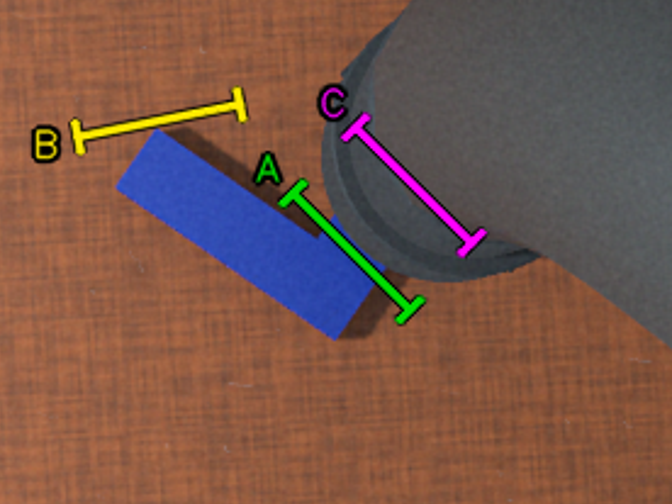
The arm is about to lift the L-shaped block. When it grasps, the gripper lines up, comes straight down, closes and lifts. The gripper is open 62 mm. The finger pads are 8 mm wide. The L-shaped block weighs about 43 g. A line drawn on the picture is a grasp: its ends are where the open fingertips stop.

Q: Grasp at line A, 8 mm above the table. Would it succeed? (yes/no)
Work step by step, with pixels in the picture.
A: Open fingertips: (293, 193) and (410, 309)
Way in: clear.
The fingers overlap it by 5 mm from their tips.
Width at the pads: 28 mm
Once gripped, the pads press on it about 10° from head-on.
Weight: about 43 g
Center of mass: (285, 228), 28 mm horizontally from the middle of where it's gripped
The pads can hold that.
Answer: yes
